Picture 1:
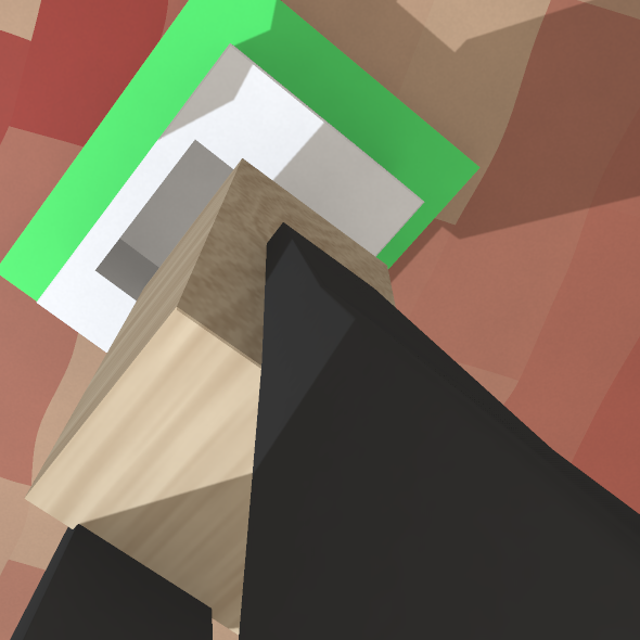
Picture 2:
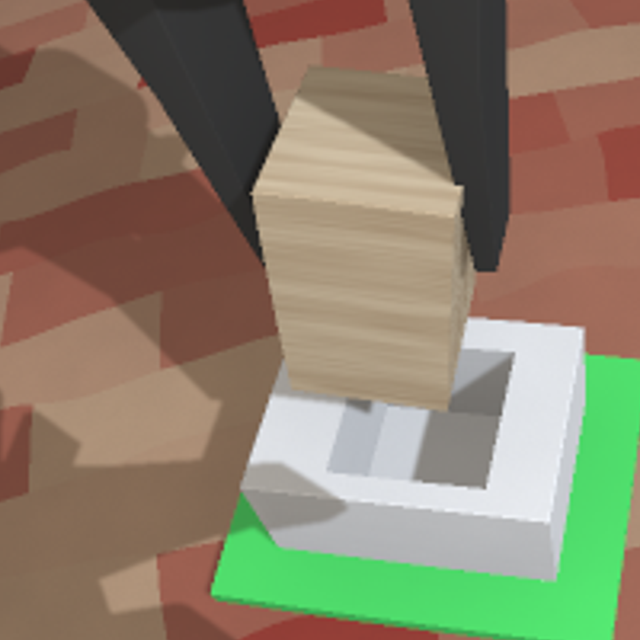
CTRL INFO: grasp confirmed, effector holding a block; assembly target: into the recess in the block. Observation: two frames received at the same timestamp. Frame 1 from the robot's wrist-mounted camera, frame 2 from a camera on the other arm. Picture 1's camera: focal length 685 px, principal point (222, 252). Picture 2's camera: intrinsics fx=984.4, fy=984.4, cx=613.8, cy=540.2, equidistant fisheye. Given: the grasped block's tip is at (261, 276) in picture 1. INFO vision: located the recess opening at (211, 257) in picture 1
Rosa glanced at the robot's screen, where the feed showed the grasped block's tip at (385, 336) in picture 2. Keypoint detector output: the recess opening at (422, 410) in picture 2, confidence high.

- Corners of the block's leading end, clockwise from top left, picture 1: (242, 157), (387, 264), (278, 381), (143, 287)
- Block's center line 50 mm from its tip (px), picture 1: (222, 461)
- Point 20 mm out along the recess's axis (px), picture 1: (204, 290)
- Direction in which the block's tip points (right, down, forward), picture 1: [0.14, -0.38, 0.91]
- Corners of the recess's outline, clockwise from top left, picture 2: (365, 340), (515, 352), (485, 489), (325, 472)
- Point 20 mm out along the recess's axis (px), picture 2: (405, 353)
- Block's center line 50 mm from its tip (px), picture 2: (376, 156)
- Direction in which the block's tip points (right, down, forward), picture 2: [-0.16, 0.41, 0.90]
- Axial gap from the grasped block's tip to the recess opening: 15 mm
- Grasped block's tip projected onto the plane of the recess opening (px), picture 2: (398, 379)
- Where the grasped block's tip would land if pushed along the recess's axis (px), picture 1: (260, 253)

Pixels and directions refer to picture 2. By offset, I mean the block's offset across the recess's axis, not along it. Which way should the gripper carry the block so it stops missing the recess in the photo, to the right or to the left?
It should carry it to the right.

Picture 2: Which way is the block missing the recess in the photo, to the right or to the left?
It's missing it to the left.

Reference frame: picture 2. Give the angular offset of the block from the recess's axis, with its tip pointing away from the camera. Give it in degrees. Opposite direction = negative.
+4

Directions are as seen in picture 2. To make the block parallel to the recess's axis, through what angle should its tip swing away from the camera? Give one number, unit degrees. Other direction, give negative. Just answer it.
-4

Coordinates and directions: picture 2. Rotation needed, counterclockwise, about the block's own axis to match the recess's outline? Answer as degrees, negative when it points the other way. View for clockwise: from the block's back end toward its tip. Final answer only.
-2

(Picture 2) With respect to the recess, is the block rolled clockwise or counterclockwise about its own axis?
Counterclockwise

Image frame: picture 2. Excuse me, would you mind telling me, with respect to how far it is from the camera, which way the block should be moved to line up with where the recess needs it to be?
Nearer the camera

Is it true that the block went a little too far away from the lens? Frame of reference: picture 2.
Yes

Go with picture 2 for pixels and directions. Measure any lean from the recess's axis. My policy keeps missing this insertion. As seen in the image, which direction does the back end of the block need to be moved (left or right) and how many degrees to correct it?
Left, 8 degrees
